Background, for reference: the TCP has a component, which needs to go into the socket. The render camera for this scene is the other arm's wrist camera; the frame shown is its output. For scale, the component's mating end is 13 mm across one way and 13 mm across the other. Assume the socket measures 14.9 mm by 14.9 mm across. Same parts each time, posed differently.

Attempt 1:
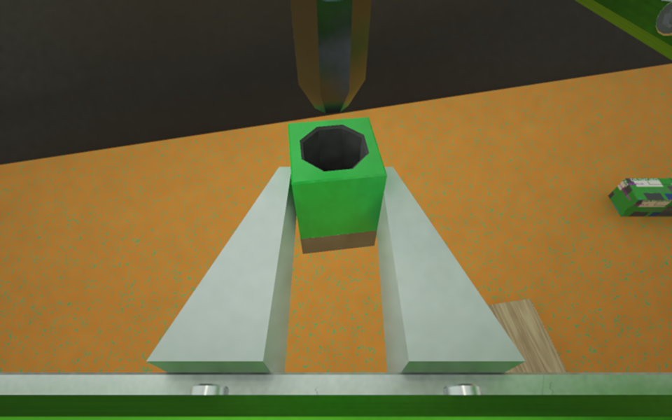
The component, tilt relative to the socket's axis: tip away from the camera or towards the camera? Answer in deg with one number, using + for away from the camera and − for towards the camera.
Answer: 0
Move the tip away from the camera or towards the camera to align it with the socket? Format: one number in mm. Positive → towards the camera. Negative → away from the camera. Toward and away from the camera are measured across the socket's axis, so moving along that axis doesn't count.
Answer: 0.0
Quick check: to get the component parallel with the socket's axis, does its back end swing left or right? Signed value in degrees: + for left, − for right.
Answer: 0
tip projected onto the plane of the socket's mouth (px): [331, 146]
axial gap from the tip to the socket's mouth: 12.3 mm

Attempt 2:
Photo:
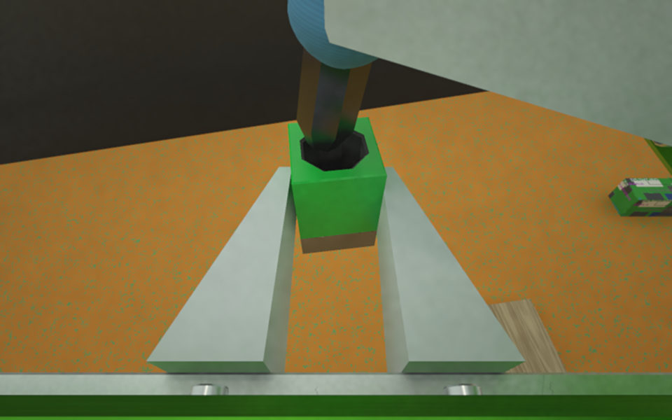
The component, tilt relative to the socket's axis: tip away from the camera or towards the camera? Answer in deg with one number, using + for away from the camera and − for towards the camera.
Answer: -3
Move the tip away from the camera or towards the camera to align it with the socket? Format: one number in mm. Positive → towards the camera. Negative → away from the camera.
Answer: 0.8
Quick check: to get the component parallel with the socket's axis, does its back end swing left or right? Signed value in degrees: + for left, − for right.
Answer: 10
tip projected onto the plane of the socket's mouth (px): [322, 144]
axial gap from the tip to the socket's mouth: 0.8 mm

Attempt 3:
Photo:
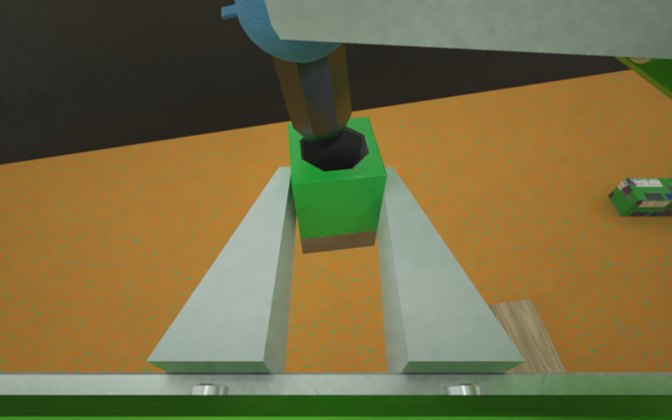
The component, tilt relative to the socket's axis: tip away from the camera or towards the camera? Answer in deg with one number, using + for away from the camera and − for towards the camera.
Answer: 0
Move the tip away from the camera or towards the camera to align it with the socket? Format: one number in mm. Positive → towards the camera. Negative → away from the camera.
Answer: -0.3
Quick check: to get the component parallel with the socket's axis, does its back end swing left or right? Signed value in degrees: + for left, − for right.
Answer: -7
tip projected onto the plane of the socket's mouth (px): [325, 147]
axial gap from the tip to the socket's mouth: 3.4 mm

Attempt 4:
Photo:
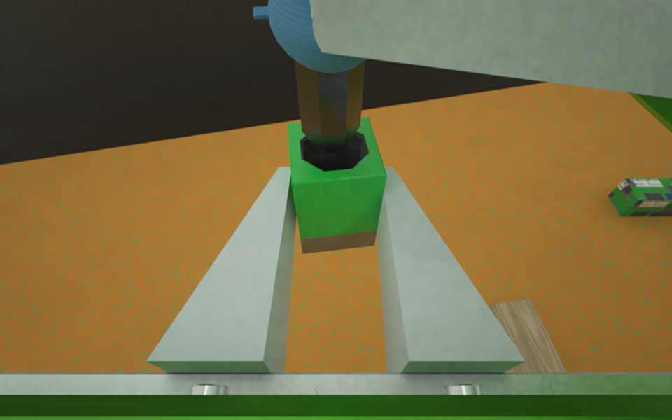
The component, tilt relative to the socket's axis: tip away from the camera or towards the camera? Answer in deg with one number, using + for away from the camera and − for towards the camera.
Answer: 0
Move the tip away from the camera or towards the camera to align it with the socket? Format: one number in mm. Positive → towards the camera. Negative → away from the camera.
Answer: 0.0
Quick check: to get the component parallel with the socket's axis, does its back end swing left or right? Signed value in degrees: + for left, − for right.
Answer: 0
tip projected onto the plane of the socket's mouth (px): [330, 146]
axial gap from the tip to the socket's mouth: 1.1 mm

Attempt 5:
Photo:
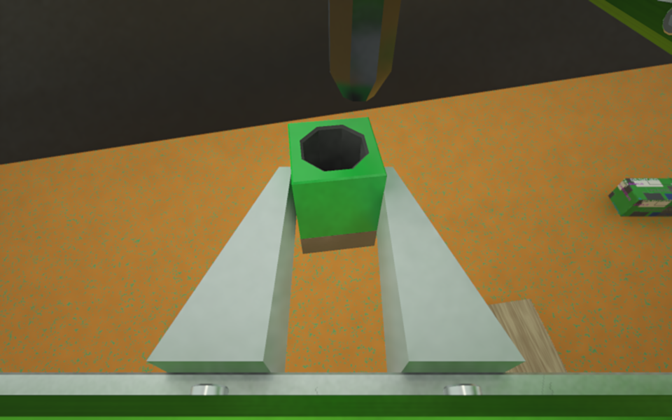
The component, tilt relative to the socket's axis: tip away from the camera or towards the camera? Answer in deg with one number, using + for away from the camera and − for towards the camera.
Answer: -3
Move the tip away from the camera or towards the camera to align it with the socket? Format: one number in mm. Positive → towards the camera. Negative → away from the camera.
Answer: 7.0
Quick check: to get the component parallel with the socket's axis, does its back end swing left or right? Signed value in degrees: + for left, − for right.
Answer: 0
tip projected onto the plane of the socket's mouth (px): [355, 128]
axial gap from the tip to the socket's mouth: 10.1 mm

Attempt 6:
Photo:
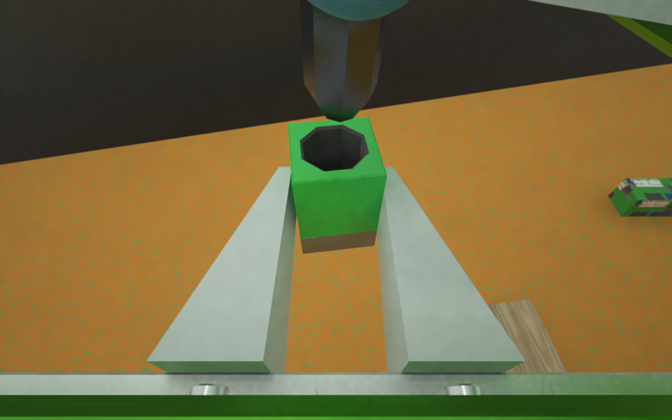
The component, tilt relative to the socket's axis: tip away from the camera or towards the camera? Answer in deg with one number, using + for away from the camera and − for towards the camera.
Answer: 6
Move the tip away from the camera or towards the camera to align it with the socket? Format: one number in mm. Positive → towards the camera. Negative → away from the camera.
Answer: -2.3
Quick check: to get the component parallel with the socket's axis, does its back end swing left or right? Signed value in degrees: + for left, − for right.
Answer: 2
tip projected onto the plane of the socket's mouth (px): [338, 153]
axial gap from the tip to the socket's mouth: 12.2 mm

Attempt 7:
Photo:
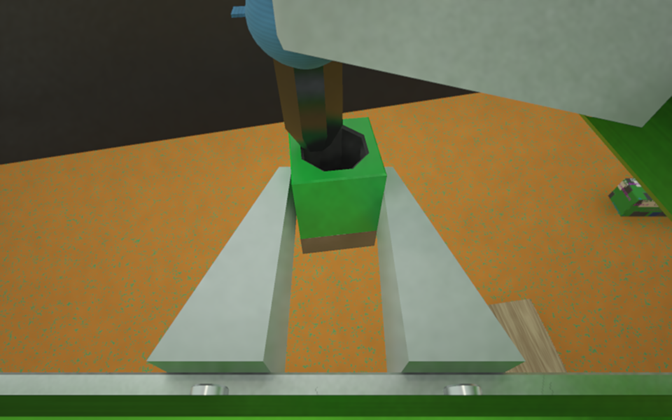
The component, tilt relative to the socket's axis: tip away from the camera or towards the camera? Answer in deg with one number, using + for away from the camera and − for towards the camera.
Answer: -2
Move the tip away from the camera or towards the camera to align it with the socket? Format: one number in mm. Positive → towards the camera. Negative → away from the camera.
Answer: 1.4
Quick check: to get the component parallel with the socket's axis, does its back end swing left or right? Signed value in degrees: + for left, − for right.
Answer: -1
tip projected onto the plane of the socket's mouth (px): [315, 143]
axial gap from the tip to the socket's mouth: 0.3 mm

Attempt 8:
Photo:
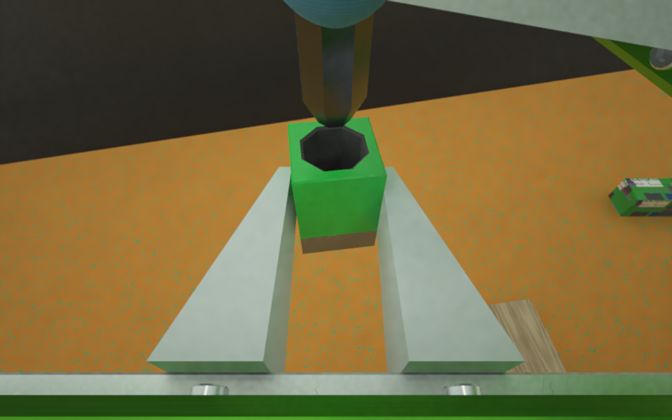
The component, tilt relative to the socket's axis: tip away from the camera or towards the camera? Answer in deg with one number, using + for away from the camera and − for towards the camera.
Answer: 0
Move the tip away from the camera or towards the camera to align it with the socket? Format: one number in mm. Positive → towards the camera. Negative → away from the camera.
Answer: 0.0
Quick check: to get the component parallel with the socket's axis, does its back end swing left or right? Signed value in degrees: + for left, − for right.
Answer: 0
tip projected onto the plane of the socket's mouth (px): [333, 146]
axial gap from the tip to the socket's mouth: 8.5 mm
